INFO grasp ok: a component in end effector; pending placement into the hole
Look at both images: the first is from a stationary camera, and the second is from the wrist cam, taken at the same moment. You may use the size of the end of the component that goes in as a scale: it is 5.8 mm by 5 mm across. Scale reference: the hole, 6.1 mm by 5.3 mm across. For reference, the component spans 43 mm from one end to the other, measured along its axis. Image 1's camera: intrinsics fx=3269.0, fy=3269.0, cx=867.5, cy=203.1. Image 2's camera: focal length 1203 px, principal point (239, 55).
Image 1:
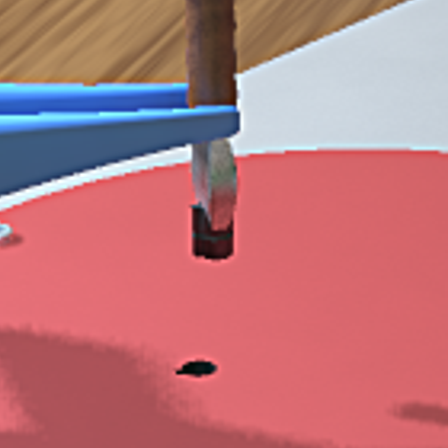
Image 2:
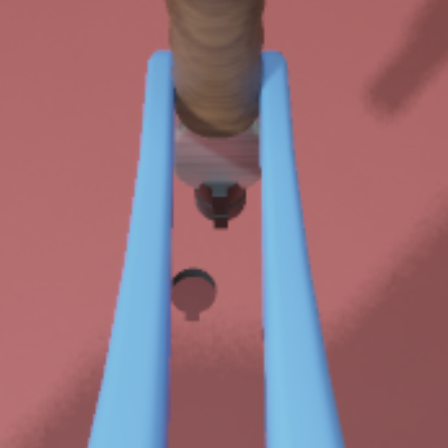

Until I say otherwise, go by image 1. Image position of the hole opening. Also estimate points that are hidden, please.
(198, 368)
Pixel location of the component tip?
(216, 253)
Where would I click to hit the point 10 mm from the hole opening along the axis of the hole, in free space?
(197, 307)
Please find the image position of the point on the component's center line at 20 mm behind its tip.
(213, 124)
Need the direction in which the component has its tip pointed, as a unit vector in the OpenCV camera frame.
[-0.06, 0.92, 0.40]
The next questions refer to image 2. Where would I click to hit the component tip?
(220, 199)
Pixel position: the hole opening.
(192, 290)
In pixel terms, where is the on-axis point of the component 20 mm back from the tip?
(218, 98)
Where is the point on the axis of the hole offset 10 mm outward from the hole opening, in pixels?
(191, 256)
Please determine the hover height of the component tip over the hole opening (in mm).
20
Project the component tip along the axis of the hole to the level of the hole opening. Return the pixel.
(220, 272)
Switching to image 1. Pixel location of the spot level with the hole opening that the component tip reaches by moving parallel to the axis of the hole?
(218, 375)
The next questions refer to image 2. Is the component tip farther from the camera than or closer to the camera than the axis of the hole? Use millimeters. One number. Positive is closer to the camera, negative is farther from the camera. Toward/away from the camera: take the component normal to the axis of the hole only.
-2
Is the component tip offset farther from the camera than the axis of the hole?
yes
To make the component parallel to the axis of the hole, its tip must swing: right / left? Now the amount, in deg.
1° left
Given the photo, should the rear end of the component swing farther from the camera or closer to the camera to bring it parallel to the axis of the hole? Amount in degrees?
0°
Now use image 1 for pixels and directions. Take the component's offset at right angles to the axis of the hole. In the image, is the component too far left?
No
